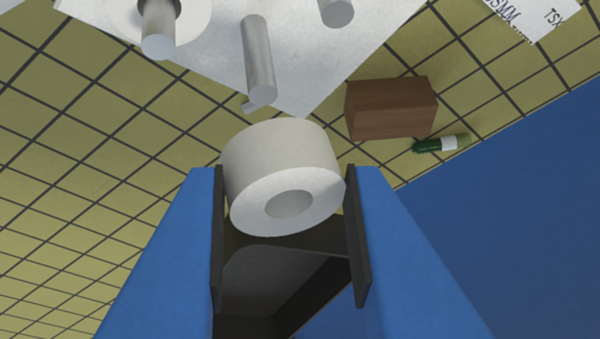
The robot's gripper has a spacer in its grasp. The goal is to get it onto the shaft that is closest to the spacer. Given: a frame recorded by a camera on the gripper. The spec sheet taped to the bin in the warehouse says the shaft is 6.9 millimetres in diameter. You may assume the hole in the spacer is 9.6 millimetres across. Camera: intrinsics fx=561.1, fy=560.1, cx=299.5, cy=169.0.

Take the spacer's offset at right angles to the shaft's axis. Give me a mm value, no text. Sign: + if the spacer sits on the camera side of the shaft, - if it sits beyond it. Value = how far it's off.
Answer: 4
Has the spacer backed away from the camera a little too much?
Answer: No
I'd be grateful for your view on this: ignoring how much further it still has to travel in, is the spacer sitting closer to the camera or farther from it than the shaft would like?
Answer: closer
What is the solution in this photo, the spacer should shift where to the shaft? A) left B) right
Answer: A
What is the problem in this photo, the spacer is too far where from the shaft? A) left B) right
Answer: B
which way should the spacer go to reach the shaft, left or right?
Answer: left
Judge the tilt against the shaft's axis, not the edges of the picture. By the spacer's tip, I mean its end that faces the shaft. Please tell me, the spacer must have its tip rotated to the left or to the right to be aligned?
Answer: To the right.
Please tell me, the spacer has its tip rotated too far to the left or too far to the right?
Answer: Too far to the left.
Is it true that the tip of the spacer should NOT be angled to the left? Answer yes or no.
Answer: yes
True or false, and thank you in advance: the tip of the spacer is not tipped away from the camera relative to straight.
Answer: True
